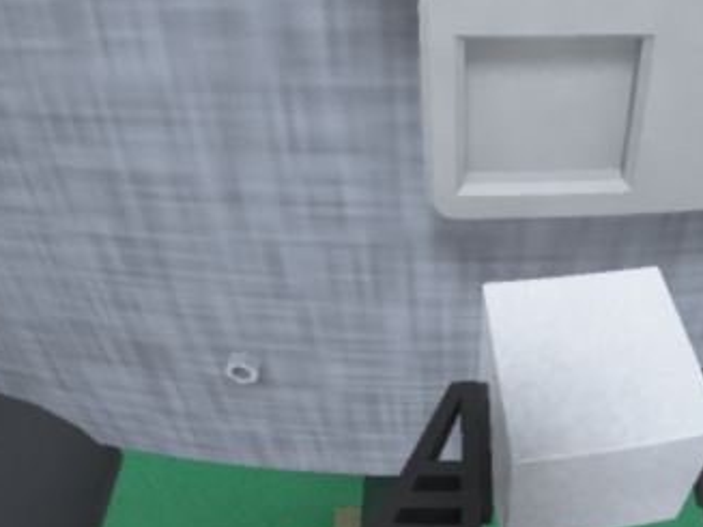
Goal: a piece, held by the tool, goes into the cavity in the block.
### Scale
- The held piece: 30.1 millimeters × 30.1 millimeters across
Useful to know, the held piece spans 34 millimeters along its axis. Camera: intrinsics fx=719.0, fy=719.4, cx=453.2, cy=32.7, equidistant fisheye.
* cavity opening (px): [551, 120]
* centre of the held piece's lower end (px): [563, 331]
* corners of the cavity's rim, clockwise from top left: [464, 44], [645, 43], [624, 185], [464, 189]
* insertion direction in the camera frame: [0.00, -0.45, 0.89]
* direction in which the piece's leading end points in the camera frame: [-0.09, -0.45, 0.89]
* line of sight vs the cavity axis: 34.7 deg

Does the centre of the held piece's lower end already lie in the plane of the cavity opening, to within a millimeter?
no
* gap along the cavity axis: 27 mm
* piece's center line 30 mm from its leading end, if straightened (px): [583, 474]
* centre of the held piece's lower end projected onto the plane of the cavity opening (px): [548, 233]

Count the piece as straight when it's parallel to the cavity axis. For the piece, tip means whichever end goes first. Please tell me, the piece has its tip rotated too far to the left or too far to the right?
Too far to the left.

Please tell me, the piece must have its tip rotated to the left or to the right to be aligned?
To the right.

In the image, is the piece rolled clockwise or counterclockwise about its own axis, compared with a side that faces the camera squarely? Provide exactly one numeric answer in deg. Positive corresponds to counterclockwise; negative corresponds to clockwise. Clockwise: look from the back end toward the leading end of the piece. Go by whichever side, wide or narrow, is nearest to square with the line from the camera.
-14.8

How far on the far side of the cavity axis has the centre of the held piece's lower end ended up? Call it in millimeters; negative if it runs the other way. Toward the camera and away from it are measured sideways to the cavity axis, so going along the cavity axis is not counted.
28

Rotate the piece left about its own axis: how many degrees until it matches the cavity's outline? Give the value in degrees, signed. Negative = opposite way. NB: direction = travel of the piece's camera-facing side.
0.5
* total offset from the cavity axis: 29 mm
